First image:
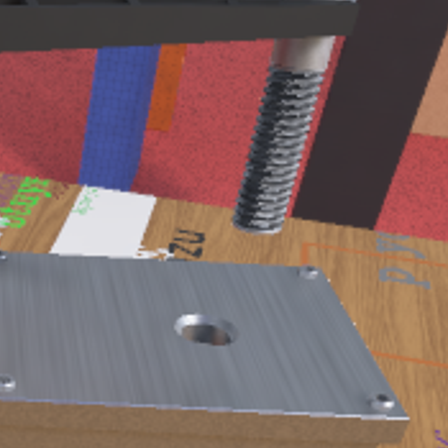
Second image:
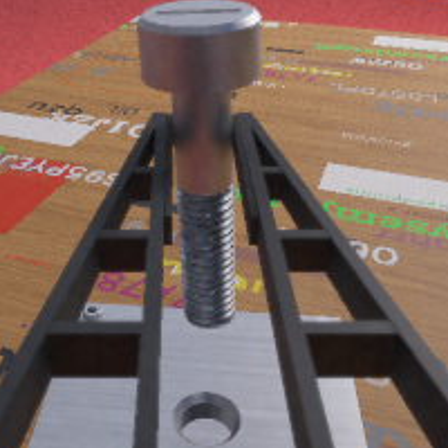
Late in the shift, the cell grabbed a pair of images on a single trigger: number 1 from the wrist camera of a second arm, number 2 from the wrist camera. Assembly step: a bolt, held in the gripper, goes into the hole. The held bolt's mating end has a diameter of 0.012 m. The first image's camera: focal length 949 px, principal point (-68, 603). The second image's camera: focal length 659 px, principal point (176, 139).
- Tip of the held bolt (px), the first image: (255, 226)
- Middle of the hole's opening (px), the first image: (206, 329)
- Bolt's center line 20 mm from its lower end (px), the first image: (279, 133)
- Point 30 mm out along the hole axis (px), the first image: (238, 210)
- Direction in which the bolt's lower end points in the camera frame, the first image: [-0.04, 0.75, 0.66]
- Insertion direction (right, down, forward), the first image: [-0.04, 0.71, 0.70]
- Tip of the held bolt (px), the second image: (209, 312)
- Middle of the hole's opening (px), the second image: (206, 418)
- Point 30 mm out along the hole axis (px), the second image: (209, 315)
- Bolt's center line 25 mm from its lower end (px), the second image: (205, 217)
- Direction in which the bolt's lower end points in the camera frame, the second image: [0.05, 0.91, 0.41]
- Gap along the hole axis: 26.6 mm
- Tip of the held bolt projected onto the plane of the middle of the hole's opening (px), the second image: (207, 401)
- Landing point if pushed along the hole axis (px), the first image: (226, 330)
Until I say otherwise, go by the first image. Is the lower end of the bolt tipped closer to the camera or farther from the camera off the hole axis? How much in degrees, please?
3° closer
